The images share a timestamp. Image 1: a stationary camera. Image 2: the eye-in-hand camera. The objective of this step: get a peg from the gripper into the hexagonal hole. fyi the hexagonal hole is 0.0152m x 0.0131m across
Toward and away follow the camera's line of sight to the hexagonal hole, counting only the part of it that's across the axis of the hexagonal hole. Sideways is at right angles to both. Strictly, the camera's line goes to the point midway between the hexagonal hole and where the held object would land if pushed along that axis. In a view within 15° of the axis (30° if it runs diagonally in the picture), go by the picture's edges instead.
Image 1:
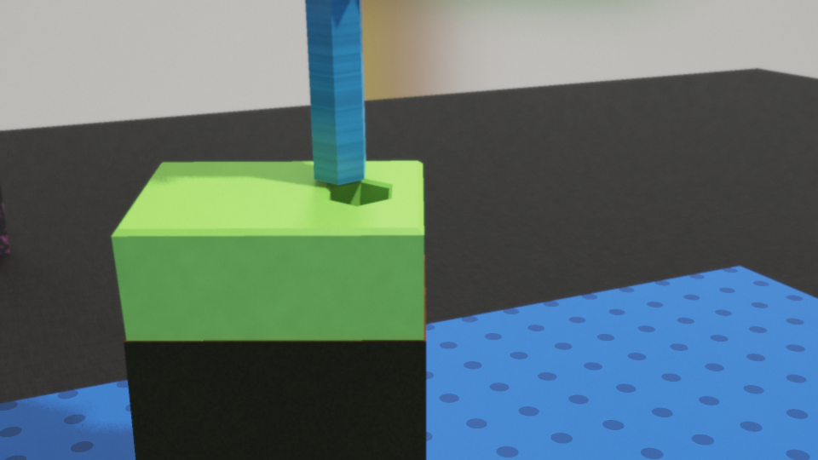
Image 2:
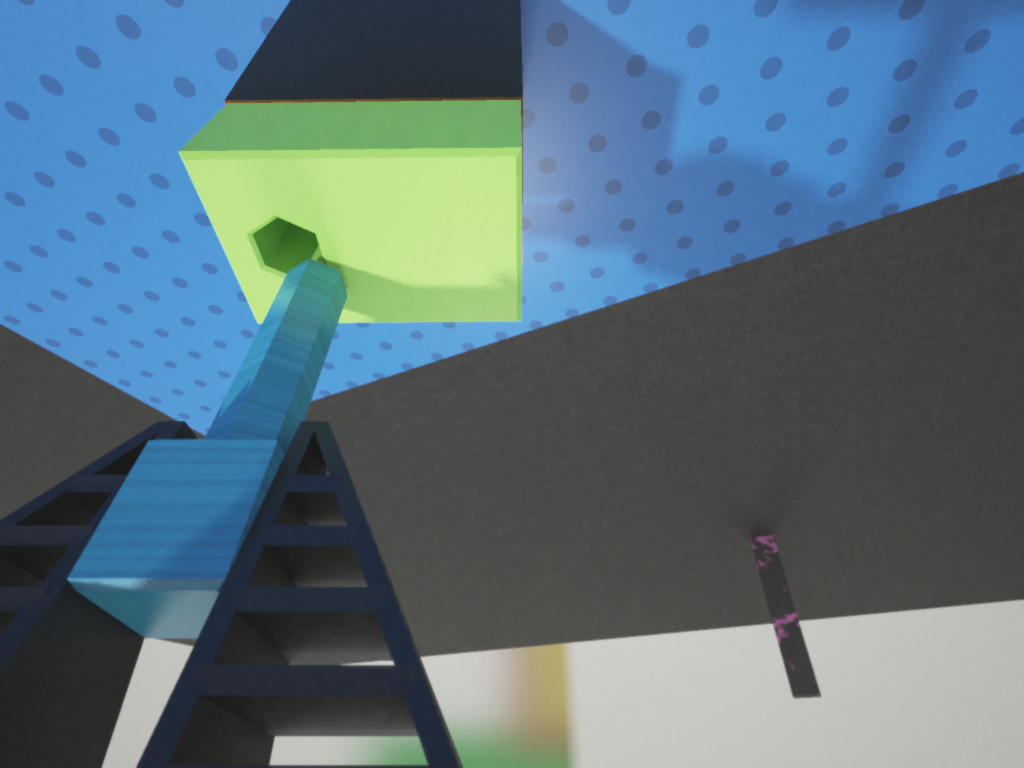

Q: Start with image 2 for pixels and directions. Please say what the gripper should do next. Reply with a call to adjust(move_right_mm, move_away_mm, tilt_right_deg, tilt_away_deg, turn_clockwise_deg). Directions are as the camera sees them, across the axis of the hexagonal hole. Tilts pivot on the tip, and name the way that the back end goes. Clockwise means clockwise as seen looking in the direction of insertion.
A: adjust(-8.0, -3.4, 0, 0, -1)
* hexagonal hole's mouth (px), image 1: (359, 191)
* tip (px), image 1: (340, 174)
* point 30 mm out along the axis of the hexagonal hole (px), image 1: (355, 58)
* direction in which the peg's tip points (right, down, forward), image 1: [0.01, 0.91, 0.41]
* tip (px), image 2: (318, 283)
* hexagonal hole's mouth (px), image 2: (288, 251)
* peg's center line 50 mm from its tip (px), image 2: (237, 476)
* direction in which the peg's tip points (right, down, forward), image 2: [0.00, -0.72, 0.69]
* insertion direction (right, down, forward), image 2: [0.00, -0.72, 0.69]
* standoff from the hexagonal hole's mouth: 1.3 mm
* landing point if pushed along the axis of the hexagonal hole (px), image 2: (319, 280)
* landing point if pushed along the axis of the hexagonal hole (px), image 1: (340, 179)
